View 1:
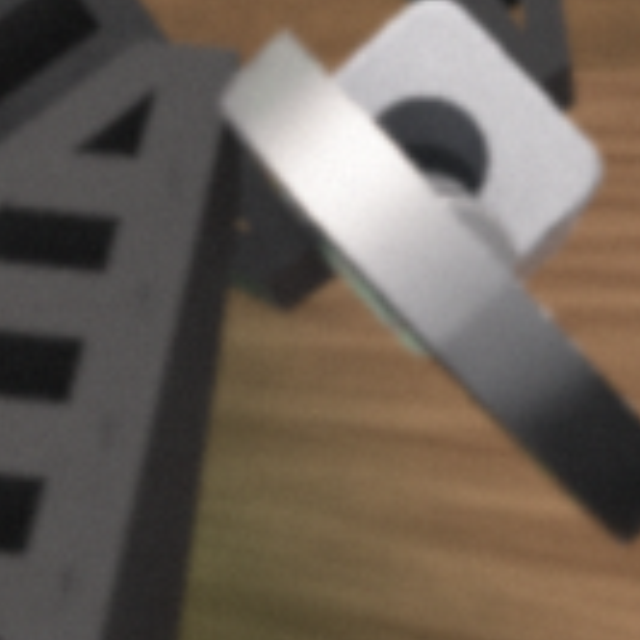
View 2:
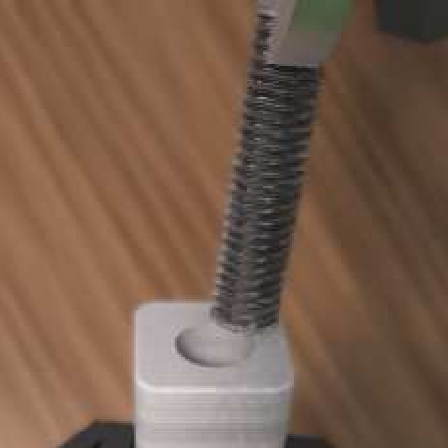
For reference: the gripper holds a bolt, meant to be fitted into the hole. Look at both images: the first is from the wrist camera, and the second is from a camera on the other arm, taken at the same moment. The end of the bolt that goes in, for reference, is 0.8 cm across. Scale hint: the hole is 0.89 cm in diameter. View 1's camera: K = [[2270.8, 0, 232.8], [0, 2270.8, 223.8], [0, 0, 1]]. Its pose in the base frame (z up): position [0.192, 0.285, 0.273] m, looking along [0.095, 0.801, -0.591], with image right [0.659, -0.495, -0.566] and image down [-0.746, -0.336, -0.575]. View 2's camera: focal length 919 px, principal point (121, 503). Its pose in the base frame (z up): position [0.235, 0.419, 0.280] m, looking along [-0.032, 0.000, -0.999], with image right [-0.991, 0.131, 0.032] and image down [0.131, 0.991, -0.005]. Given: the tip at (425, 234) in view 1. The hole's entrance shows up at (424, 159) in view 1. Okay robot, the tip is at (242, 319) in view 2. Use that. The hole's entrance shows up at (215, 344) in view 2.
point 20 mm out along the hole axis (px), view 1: (425, 112)
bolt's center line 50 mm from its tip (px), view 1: (463, 302)
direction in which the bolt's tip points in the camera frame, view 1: [0.05, -0.06, 1.00]
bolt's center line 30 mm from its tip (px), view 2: (293, 28)
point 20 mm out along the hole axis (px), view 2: (227, 170)
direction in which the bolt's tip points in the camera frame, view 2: [-0.08, 0.81, 0.58]
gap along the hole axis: 0.8 mm
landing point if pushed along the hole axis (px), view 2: (242, 325)
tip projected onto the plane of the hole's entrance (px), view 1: (425, 235)
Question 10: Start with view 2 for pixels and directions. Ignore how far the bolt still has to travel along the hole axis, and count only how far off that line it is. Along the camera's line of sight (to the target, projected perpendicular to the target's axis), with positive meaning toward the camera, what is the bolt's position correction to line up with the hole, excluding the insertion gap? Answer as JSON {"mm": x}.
{"mm": 4.2}
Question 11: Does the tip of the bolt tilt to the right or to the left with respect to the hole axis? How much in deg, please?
left, 4°
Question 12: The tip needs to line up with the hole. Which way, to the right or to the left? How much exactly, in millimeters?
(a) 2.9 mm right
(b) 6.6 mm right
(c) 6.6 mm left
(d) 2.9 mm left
d
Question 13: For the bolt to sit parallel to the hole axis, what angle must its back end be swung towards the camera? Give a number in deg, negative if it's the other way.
+9
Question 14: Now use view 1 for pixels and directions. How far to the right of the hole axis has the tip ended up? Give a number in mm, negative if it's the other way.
+0.1
